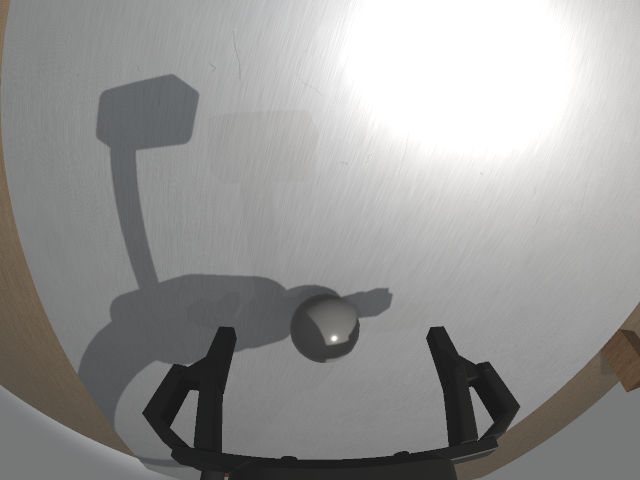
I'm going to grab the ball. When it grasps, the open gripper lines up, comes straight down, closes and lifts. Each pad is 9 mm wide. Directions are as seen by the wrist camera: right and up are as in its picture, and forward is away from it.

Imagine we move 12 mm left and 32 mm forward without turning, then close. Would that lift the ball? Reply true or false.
true
